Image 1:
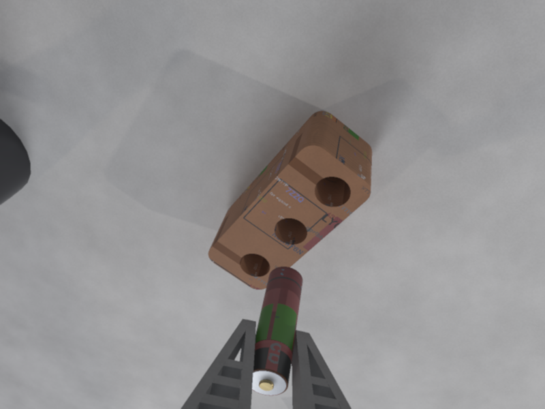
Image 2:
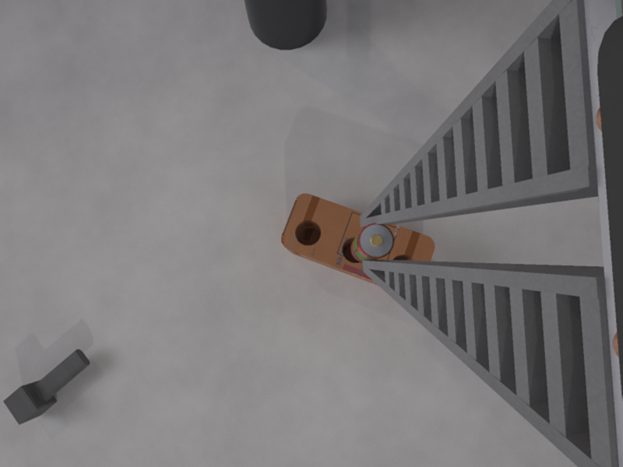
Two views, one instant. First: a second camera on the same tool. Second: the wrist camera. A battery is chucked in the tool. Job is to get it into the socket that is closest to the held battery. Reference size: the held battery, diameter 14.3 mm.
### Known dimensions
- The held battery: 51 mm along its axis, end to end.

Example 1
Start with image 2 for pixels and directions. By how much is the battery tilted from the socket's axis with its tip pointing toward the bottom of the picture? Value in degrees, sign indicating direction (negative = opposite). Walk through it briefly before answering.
Tip at (364, 248)
50 mm back along its center line: (376, 240)
If it were straight, that would be at (374, 236)
The difference has a component of 4.5 px toward the bottom of the picture
At about 2.48 px/mm, that's 4.5 / 2.48 = 1.8 mm
Its back end leans asin(1.8 / 50) = 2° that way, so its tip points toward the top of the picture
=> -2
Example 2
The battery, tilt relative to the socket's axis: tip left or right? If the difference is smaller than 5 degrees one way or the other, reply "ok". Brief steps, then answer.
Tip at (364, 248)
50 mm back along its center line: (376, 240)
If it were straight, that would be at (374, 236)
The difference has a component of 2.2 px right
At about 2.52 px/mm, that's 2.2 / 2.52 = 0.9 mm
Its back end leans asin(0.9 / 50) = 1° that way, so its tip points left
=> ok
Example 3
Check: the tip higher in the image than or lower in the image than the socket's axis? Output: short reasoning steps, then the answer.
Tip at (364, 248), socket at (355, 250)
Gap along the axis ≈ 34.3 mm
Pushed straight in, it lands at (360, 254)
Its miss has a component of 4.4 px toward the bottom of the picture
Scale that way ≈ 1.64 px/mm
Offset = 4.4 / 1.64 = 2.7 mm
=> lower
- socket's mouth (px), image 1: (290, 231)
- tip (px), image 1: (285, 278)
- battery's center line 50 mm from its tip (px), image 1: (266, 383)
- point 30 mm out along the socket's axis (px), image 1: (279, 274)
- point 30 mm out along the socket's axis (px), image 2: (358, 244)
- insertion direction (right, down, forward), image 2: [0.05, 0.14, 0.99]
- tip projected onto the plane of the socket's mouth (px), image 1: (297, 229)
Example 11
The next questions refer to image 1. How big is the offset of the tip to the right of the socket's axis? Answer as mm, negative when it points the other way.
+3.0
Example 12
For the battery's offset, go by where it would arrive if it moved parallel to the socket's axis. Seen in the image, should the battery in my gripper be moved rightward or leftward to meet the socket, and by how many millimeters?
Leftward, 3.0 mm
